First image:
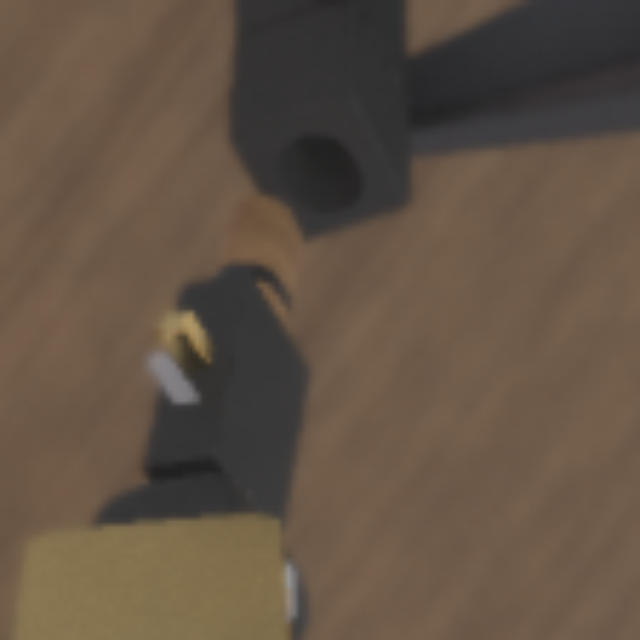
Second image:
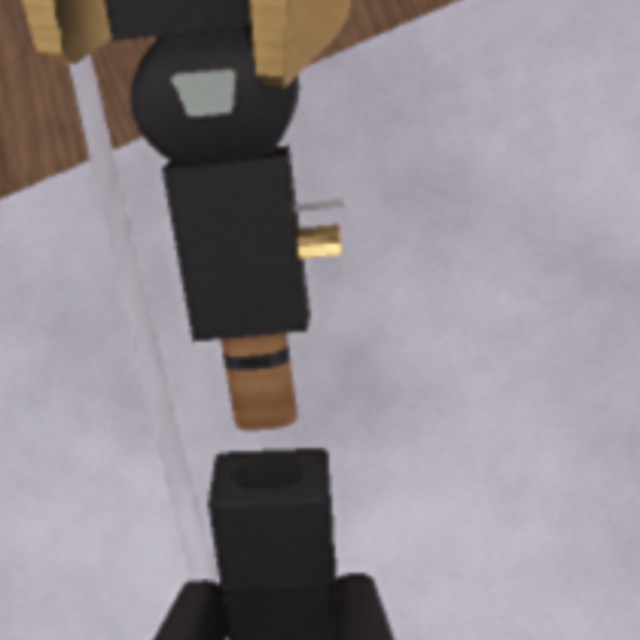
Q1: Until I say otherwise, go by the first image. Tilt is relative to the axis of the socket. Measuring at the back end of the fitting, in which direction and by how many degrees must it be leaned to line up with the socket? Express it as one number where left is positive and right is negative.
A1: -6.5°
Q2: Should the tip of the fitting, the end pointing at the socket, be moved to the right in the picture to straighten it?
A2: No
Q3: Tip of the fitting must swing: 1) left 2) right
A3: 1
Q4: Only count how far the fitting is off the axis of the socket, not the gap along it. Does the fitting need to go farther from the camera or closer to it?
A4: Closer to the camera, by 2 mm.
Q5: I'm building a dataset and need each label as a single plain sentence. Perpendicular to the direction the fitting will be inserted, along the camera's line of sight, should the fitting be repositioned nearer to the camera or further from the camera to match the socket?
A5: It should be repositioned nearer to the camera.
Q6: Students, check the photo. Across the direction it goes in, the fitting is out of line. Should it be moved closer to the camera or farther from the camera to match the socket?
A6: Closer
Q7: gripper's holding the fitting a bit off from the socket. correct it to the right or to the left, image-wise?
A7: to the right
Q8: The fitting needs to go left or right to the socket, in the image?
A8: Right
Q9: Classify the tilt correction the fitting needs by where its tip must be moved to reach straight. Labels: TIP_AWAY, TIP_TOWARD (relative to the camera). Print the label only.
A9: TIP_AWAY
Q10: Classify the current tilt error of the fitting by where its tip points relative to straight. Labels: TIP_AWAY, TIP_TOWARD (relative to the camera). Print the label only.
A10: TIP_TOWARD
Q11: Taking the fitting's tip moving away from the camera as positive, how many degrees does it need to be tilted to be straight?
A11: 6.8°
